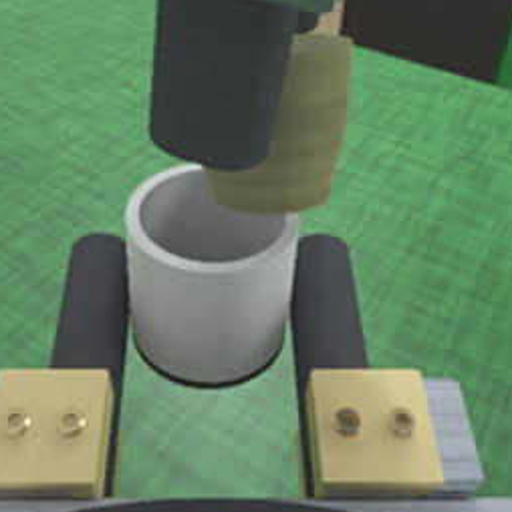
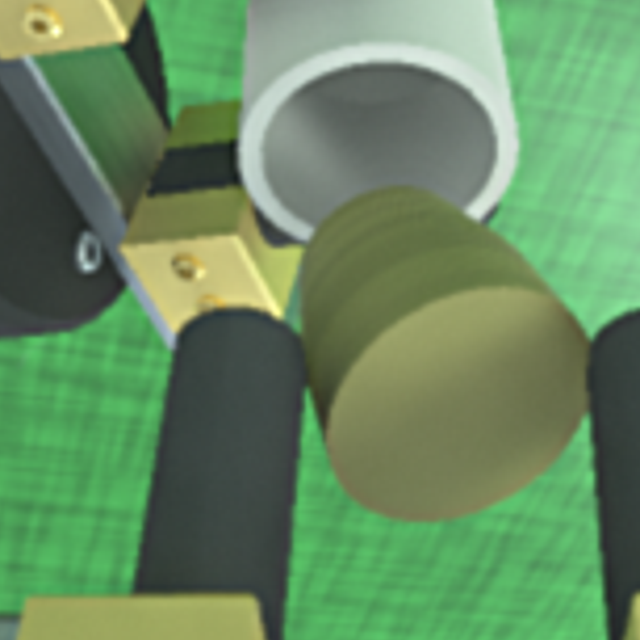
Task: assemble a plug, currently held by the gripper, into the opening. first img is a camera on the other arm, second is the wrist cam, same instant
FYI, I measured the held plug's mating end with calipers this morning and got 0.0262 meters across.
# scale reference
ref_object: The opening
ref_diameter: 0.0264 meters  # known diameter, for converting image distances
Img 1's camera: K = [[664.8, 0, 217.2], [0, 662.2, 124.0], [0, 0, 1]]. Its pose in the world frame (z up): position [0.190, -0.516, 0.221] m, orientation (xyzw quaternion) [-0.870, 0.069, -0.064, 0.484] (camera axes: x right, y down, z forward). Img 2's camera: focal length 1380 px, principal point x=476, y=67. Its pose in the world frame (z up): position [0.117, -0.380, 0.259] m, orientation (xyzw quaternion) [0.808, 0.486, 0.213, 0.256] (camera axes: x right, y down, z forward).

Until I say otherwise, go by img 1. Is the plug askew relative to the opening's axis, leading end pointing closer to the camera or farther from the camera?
closer
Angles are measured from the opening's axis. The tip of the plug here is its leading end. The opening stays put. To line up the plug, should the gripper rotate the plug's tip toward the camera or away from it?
Rotate the tip 17.6° away from the camera.
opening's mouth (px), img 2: x=380, y=155
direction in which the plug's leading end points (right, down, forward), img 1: [0.06, 0.97, 0.23]
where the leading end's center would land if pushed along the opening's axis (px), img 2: x=381, y=222
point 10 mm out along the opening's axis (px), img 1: x=214, y=165
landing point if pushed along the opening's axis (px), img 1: x=268, y=223
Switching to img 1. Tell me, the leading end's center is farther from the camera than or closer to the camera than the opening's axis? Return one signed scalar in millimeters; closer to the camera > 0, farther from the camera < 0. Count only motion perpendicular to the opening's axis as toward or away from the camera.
+2.3
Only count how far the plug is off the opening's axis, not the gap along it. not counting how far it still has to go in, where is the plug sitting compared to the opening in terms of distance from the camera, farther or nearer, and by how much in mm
nearer, 2.3 mm
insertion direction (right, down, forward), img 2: [-0.10, -0.61, 0.79]
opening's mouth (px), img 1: x=212, y=211
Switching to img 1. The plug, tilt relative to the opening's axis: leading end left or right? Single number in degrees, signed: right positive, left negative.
+6.1
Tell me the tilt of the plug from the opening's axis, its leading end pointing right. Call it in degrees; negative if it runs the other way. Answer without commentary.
+6.1
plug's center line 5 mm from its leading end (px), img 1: x=269, y=165
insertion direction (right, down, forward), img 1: [-0.03, 0.85, 0.52]
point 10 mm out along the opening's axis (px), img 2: x=384, y=218
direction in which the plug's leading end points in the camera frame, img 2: [-0.36, -0.43, 0.83]
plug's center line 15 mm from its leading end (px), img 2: x=429, y=343
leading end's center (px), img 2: x=384, y=263
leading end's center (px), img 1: x=270, y=194
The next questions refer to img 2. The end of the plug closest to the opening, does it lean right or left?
It leans left.
